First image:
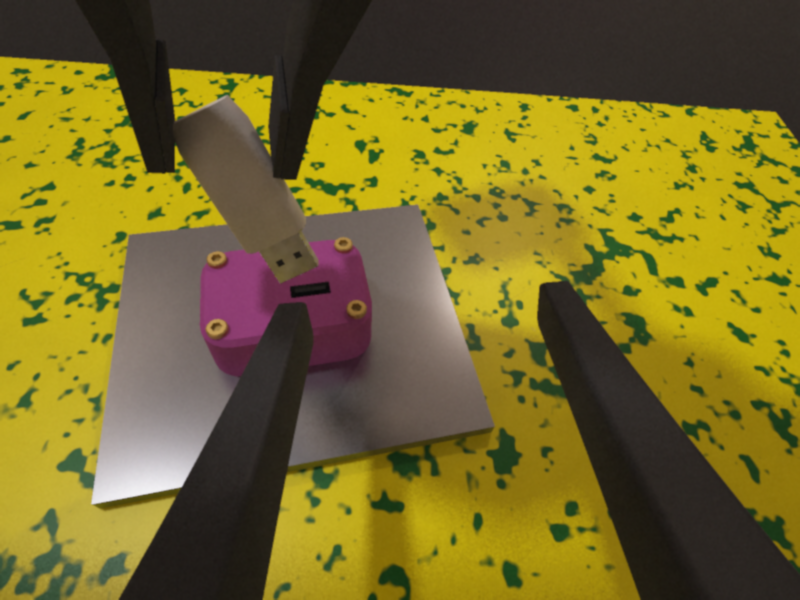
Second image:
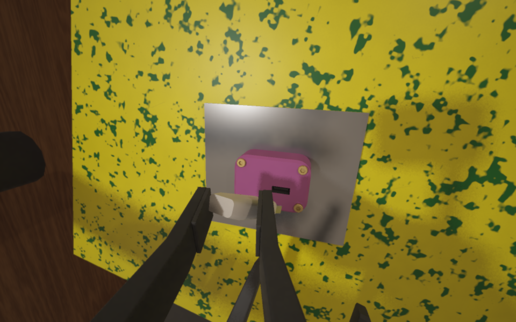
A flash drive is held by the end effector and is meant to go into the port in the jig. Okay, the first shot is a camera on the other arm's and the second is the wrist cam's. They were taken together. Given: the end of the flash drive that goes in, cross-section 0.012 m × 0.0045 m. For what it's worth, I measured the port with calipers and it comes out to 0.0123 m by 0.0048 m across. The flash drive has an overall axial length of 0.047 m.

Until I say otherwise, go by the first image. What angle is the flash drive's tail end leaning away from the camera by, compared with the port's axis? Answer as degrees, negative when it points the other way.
+25.1

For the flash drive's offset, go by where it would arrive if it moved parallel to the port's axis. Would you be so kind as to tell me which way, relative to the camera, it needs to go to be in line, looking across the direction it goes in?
Away from the camera

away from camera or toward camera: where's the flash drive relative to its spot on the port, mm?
toward camera, 5.0 mm

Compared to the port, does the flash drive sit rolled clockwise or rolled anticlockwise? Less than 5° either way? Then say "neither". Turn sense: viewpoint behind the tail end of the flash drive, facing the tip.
neither

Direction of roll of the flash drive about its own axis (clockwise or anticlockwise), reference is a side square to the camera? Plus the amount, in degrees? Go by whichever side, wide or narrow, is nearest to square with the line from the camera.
15.1° clockwise

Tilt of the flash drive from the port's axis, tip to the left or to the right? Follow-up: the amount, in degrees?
21.5° right

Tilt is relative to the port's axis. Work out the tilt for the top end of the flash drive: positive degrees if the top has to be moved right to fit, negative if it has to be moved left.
+21.5°

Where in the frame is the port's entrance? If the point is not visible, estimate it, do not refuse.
[310, 289]

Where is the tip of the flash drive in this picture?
[299, 271]

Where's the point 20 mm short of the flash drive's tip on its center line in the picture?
[261, 210]

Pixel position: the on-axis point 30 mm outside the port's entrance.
[301, 219]

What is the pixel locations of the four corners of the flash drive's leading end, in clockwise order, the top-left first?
[281, 277], [318, 259], [318, 266], [280, 284]

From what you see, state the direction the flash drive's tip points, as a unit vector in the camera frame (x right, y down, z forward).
[0.39, 0.76, 0.52]

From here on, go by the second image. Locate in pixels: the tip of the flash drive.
[272, 207]

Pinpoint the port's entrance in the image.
[280, 190]

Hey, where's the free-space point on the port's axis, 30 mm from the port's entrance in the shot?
[272, 212]

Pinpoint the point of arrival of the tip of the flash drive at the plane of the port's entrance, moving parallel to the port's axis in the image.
[276, 196]

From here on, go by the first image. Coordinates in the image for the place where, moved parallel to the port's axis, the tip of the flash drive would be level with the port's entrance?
[304, 303]

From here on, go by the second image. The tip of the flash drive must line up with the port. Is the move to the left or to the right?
right
